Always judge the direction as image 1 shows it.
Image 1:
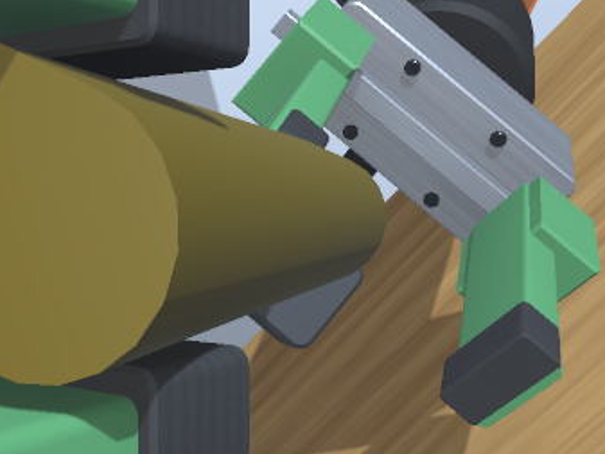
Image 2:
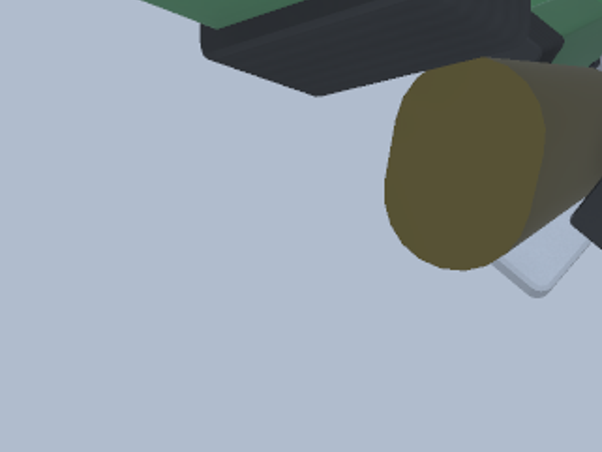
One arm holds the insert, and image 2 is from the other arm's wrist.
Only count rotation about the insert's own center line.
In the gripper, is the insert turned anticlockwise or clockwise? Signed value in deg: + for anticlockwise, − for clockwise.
-25
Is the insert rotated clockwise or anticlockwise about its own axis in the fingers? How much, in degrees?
clockwise, 25°
